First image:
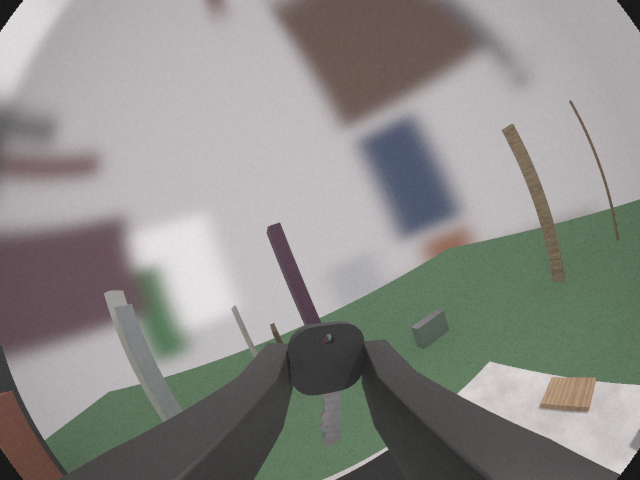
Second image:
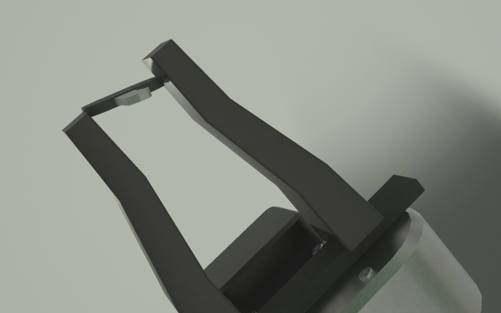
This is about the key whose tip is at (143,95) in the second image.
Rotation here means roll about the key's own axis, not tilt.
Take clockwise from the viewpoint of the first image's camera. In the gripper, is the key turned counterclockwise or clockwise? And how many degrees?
Counterclockwise, 18°

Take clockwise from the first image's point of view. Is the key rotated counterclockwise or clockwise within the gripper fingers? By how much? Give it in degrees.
Counterclockwise, 18°
